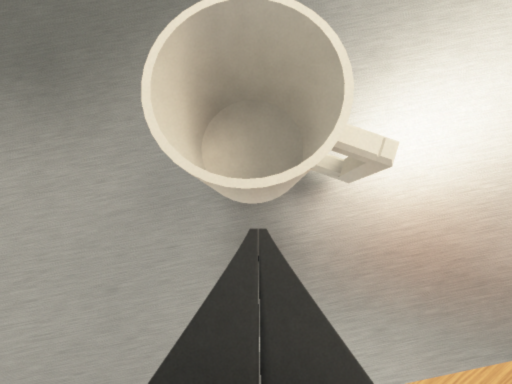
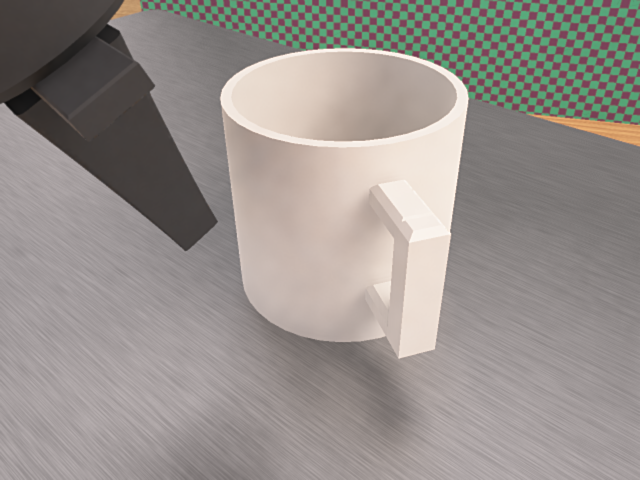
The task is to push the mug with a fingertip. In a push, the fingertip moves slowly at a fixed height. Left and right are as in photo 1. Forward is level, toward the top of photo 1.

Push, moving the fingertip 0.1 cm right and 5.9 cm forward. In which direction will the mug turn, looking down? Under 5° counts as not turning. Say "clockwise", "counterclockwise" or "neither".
neither

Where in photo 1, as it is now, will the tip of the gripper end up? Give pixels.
(260, 123)

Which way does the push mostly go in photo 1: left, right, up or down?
up

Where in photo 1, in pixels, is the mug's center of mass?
(260, 135)

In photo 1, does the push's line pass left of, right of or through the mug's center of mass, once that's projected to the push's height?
Through it

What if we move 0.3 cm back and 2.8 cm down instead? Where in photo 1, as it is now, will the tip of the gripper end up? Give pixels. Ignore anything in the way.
(258, 240)

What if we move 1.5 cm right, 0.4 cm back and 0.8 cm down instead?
(286, 246)

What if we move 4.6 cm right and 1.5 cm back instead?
(355, 271)

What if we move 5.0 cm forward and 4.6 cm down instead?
(258, 164)

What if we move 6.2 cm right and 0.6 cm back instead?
(387, 252)

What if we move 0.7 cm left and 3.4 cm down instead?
(247, 234)

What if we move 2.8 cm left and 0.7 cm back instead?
(200, 254)
